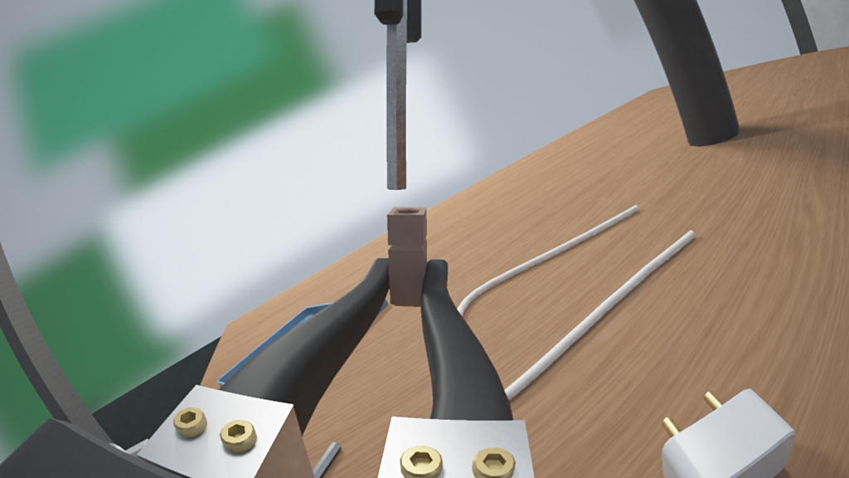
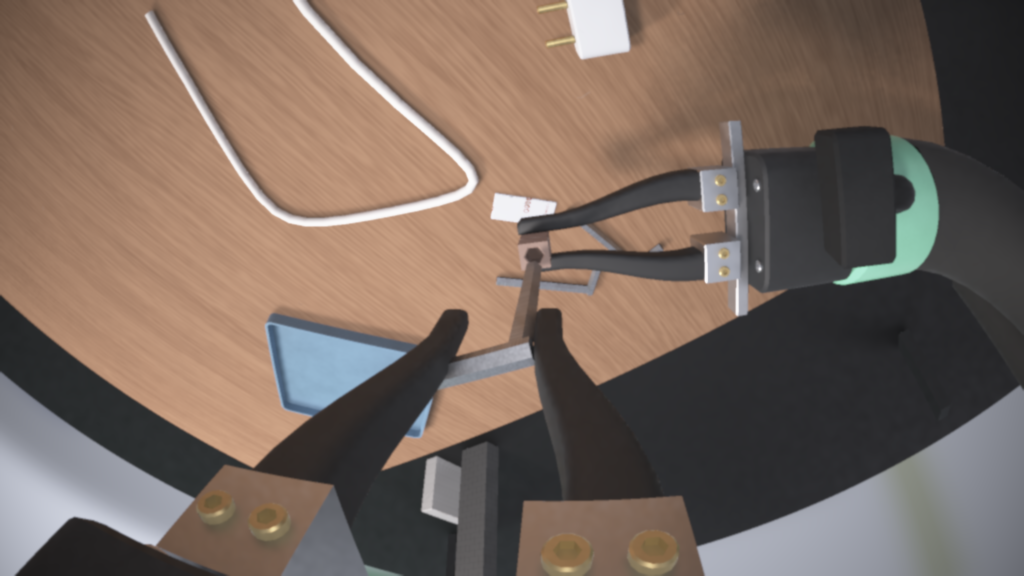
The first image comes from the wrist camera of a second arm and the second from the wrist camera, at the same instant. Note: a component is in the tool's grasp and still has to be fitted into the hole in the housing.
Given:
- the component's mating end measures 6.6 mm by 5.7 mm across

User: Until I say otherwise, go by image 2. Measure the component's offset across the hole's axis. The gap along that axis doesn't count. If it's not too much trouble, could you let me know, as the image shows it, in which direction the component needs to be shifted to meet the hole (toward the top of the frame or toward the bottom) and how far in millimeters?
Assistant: Toward the top of the frame, 3.3 mm

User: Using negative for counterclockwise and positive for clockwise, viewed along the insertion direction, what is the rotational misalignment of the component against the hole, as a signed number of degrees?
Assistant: -10°

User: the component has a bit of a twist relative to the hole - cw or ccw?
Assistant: ccw
